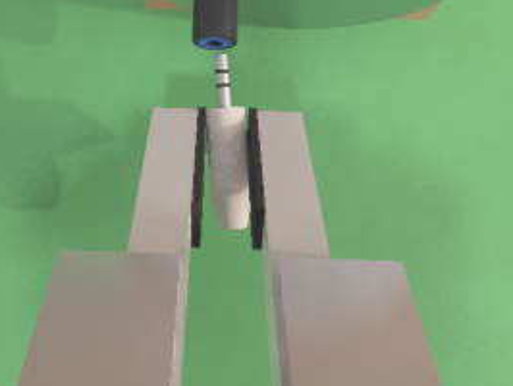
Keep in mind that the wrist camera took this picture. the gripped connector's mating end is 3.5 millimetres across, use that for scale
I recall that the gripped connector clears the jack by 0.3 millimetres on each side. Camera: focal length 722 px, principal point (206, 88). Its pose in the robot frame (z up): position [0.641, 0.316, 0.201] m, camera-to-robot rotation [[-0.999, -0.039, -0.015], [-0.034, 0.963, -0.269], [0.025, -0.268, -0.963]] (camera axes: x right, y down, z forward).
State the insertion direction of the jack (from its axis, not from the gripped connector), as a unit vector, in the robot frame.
[0.00, -1.00, 0.00]
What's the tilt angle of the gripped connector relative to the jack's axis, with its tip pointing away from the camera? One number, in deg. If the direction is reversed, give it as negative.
-8
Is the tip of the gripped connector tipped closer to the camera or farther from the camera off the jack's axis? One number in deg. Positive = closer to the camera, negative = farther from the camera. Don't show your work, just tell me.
8
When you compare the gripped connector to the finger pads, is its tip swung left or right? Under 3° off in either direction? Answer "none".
left
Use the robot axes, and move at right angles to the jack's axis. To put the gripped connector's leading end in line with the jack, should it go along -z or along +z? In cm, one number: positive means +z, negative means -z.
-0.35
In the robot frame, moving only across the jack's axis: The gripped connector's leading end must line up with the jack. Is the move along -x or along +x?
+x
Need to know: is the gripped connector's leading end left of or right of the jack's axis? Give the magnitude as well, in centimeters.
0.15 cm right
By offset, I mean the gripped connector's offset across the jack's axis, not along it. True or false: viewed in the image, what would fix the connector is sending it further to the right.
False
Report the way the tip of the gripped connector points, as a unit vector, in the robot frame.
[0.11, -0.98, 0.14]
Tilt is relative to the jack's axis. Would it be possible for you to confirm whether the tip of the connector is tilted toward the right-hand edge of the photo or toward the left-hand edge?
It is tilted toward the left-hand edge.
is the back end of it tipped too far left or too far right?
right
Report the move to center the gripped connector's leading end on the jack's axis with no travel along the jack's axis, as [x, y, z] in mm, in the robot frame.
[1.4, 0.0, -3.5]
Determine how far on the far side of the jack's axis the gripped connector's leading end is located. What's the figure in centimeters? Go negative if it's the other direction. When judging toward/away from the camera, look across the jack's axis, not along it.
-0.34
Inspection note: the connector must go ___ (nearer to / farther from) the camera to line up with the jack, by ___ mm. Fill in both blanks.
Farther from, 3.4 mm
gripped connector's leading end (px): (220, 53)
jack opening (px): (214, 43)
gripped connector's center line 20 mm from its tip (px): (226, 134)
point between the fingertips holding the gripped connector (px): (226, 126)
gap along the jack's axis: 0.38 cm
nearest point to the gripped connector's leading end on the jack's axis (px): (214, 57)
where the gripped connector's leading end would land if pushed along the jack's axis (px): (220, 38)
